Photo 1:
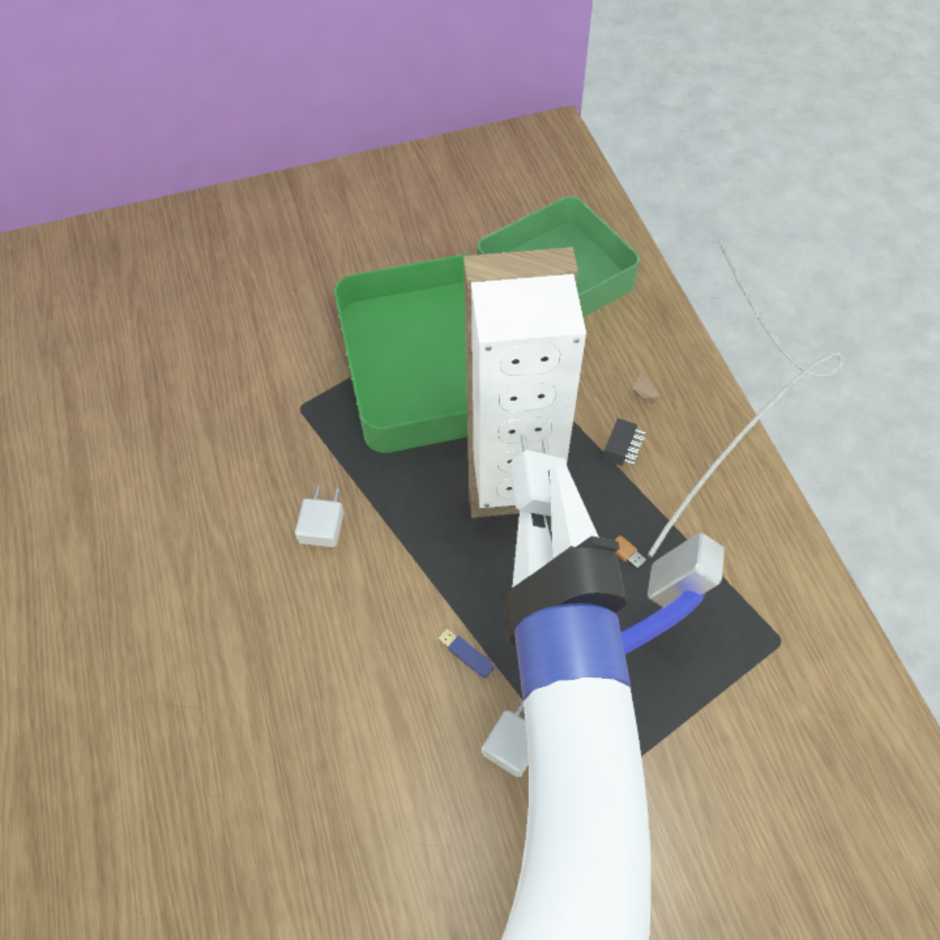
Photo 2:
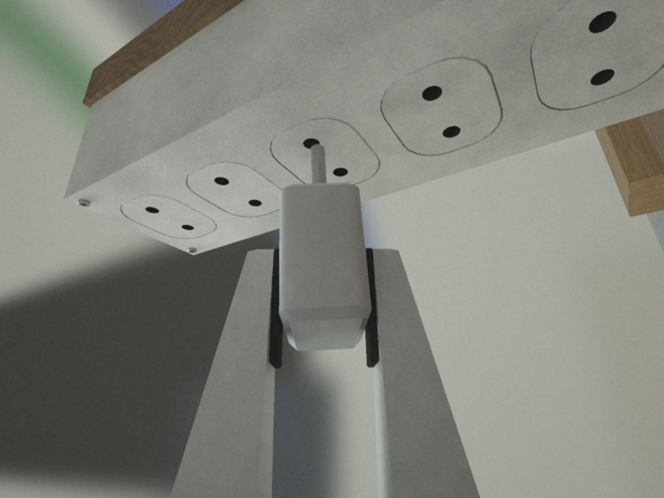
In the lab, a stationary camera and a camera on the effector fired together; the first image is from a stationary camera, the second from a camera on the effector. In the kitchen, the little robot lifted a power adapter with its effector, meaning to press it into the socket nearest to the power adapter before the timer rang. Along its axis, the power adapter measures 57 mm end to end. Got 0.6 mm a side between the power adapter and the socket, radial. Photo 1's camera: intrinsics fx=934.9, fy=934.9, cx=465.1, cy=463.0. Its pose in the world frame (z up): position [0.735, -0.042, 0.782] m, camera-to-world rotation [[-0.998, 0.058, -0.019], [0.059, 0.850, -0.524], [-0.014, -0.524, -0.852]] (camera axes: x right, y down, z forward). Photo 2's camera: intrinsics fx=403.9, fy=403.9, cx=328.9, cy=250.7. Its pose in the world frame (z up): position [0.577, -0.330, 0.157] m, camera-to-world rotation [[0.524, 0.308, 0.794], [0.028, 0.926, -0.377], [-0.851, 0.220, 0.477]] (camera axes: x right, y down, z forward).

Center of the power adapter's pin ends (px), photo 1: [533, 437]
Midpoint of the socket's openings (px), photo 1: [525, 430]
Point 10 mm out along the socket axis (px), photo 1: [526, 442]
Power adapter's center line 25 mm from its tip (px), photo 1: [538, 468]
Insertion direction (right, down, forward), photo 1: [-0.10, -0.85, 0.52]
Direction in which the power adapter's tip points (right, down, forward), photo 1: [-0.10, -0.87, 0.48]
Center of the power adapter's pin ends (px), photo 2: [318, 166]
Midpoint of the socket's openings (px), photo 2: [326, 158]
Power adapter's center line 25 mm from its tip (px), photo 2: [321, 233]
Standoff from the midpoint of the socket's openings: 7 mm
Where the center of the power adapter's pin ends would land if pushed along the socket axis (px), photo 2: [318, 150]
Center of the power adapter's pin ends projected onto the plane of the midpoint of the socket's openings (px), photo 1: [532, 429]
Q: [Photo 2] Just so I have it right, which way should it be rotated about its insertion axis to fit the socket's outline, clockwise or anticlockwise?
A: Anticlockwise
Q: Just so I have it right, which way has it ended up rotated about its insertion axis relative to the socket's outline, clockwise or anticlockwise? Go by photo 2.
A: Clockwise
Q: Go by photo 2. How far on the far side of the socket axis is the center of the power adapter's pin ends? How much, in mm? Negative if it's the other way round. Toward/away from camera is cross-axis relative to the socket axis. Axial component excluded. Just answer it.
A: -5
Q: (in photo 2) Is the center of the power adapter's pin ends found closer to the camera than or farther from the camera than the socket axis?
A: Closer
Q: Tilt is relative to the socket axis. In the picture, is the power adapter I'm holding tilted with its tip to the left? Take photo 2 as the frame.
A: Yes
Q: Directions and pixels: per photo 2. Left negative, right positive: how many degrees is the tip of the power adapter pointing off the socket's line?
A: -2°
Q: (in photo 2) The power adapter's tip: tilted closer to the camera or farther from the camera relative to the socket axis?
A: Farther
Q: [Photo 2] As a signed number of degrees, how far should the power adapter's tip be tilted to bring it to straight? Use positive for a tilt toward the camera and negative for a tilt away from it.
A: +2°
